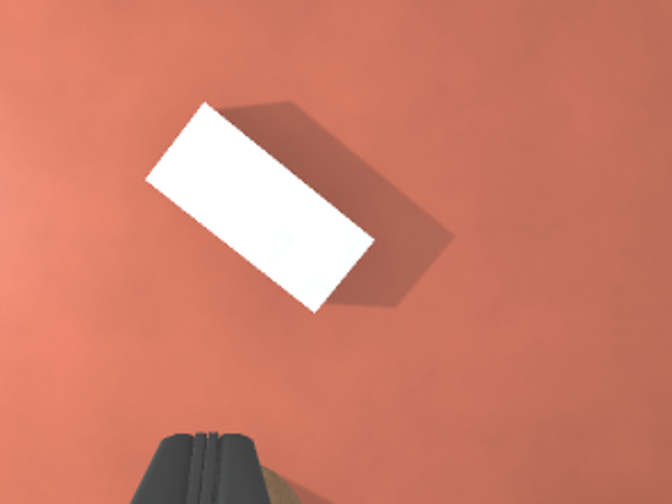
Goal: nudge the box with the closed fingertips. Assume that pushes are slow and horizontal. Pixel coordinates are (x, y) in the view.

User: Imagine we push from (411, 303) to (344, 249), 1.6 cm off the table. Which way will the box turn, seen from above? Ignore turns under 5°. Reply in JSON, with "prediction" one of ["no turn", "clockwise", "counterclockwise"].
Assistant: {"prediction": "no turn"}
